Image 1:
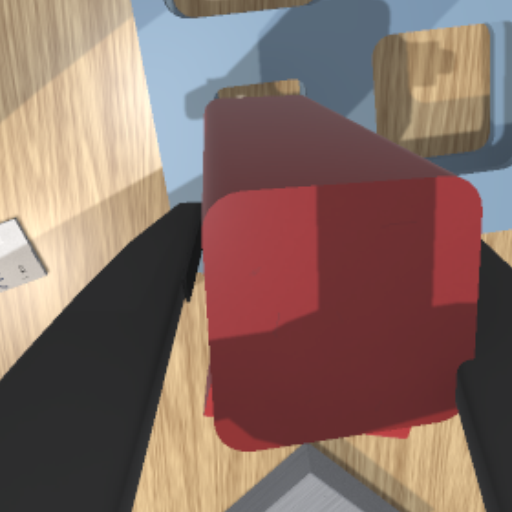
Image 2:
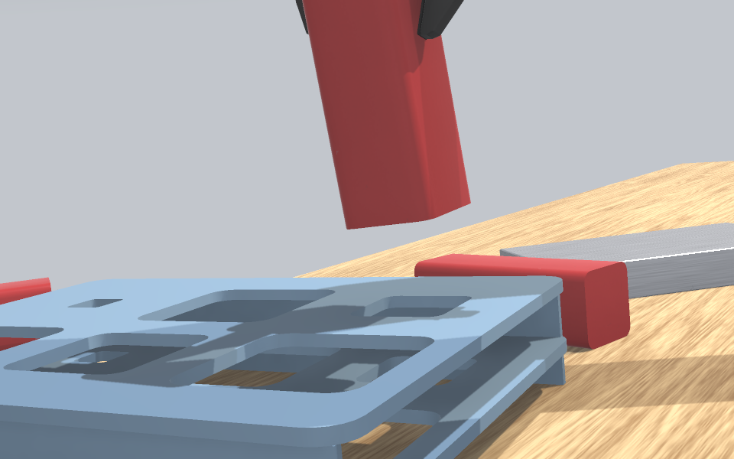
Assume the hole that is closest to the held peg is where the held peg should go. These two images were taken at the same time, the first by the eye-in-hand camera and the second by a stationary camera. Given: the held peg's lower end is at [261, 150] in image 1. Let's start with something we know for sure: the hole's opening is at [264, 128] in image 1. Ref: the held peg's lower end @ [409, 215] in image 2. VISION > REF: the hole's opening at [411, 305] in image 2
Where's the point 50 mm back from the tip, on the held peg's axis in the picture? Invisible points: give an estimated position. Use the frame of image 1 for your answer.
[285, 196]
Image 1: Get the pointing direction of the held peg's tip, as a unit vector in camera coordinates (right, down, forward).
[-0.17, -0.20, 0.97]
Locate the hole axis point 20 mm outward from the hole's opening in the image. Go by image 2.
[406, 249]
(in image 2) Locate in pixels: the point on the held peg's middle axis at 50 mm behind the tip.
[382, 71]
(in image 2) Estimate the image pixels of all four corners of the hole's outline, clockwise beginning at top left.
[344, 315], [388, 295], [475, 296], [438, 317]
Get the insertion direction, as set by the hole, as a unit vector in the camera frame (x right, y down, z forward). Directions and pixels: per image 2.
[0.09, 0.99, 0.11]
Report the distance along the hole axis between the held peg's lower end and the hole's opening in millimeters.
31.8 mm
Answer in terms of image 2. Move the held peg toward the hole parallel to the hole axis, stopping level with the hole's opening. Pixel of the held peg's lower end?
[416, 306]
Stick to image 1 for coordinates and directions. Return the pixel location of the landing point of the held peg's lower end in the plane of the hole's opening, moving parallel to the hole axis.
[258, 128]
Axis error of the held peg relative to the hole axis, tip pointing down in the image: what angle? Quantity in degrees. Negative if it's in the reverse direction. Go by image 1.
4
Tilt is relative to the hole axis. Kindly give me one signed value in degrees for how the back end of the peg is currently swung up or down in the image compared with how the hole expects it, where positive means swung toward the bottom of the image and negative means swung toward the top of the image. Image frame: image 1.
-4°
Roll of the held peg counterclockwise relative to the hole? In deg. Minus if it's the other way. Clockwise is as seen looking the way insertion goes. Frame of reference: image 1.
-5
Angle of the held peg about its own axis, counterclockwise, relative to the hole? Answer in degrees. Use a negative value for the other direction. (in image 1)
-5
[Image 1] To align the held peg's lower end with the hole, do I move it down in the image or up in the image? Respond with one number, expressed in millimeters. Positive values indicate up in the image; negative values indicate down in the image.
-0.3
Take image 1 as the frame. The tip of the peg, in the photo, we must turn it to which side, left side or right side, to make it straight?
right
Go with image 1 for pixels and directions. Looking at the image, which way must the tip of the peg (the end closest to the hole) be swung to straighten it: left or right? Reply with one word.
right
